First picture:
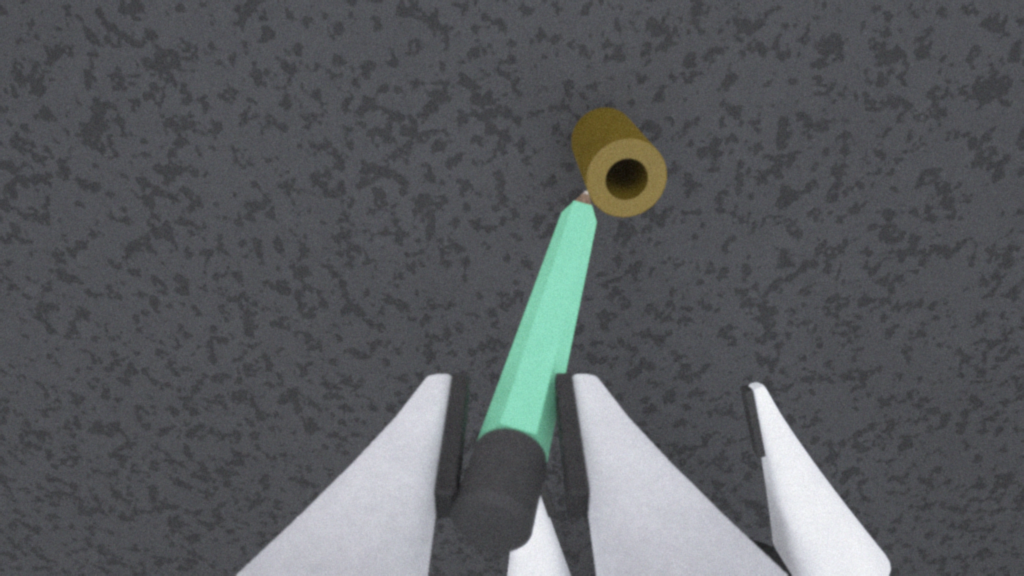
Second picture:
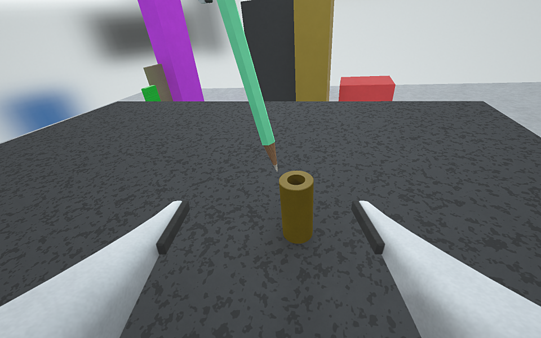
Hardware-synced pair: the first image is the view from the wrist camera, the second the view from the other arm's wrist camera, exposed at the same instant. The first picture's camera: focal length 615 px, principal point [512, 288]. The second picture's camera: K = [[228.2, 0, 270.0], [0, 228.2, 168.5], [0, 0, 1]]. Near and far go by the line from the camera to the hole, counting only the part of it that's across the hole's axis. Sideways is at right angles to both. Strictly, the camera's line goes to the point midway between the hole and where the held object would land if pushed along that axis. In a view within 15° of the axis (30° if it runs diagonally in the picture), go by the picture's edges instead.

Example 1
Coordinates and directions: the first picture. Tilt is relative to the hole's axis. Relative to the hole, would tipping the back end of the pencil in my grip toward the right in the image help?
Yes

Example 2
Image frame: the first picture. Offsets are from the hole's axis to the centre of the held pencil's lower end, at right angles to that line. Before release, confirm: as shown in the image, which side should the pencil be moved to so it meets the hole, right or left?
Right
